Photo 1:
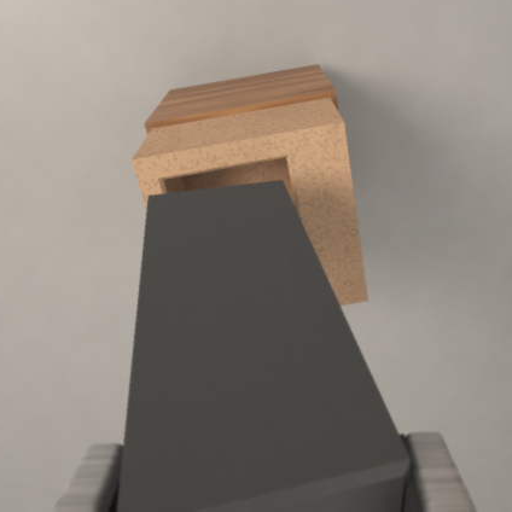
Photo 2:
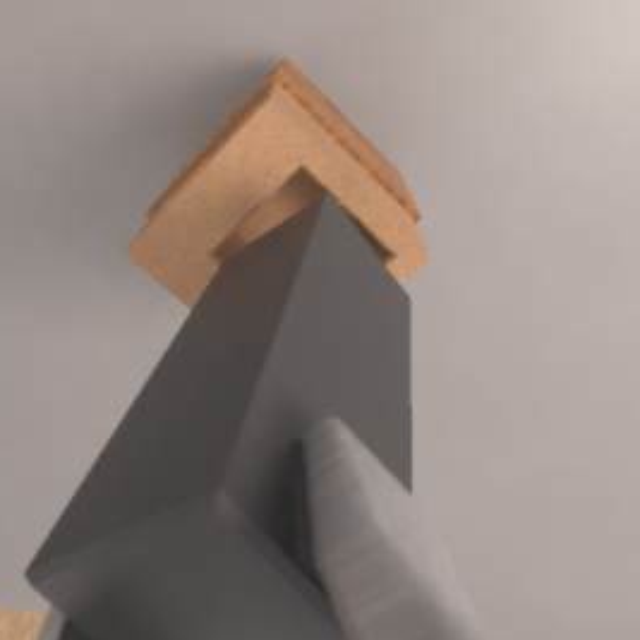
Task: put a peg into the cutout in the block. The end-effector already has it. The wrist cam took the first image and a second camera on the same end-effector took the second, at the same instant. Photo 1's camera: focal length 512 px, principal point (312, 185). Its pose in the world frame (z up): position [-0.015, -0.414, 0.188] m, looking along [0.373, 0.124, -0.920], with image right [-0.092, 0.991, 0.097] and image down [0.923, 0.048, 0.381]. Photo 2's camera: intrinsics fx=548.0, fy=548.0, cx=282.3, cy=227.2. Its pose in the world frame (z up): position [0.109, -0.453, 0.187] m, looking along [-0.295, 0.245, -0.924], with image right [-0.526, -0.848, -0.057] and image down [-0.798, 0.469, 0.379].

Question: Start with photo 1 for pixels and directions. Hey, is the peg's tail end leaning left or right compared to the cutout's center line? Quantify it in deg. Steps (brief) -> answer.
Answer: Leading end at (222, 241)
50 mm back along its center line: (245, 379)
If it were straight, that would be at (205, 373)
The difference has a component of 40.9 px right
At about 5.45 px/mm, that's 40.9 / 5.45 = 7.5 mm
Its tail end leans asin(7.5 / 50) = 9° that way, so its leading end points left
=> right, 9 degrees
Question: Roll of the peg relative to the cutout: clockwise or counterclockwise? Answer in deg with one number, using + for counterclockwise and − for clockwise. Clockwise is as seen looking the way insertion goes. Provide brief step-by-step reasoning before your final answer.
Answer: Across its leading end, its midline runs from (162, 250) to (280, 233)
Matched to the cutout, that would run from (164, 256) to (279, 227)
So it's rolled about 7° clockwise
=> -7
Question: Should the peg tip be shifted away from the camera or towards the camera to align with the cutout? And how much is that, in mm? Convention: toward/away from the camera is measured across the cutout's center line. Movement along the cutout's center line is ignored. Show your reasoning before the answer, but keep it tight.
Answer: Photo 1: leading end at (222, 241), cutout at (237, 224)
Photo 2: leading end at (315, 276), cutout at (301, 255)
Let g be the gap along the axis, d the offset away from photo 1's camera, and s the offset to the right in photo 1
s ≈ -3.7 mm
In photo 1 it looks 4.9 mm out along the axis: 0.45 g + 0.89 d + 0.02 s = 4.9
In photo 2 it looks 5.2 mm out along the axis: 0.43 g - 0.78 d + 0.46 s = 5.2
Solving: g = 13.7 mm, d = -1.3 mm
=> away, 1.3 mm
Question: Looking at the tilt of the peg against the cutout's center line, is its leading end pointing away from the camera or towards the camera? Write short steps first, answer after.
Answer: If it were straight, the peg would be seen about 29° from end-on
It's seen about 31° from end-on
Its tail end leans 31 - 29 = 2° away from the camera, so its leading end points towards the camera
=> towards
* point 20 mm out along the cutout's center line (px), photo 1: (235, 259)
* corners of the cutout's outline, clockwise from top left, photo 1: (162, 180), (286, 158), (306, 264), (193, 285)
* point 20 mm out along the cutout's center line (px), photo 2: (299, 290)
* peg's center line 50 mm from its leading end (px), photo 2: (272, 419)
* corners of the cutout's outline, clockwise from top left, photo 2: (210, 254), (300, 167), (393, 256), (301, 333)
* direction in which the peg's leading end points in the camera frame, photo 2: [0.20, -0.41, 0.89]
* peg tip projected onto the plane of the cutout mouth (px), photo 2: (315, 253)
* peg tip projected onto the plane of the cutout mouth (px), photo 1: (225, 219)
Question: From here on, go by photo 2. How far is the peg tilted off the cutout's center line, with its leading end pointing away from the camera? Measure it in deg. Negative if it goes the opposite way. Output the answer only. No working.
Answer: -3
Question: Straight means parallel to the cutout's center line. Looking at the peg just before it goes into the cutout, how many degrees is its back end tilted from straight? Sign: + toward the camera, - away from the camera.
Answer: -3°
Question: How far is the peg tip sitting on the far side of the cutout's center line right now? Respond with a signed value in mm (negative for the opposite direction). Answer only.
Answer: -0.6
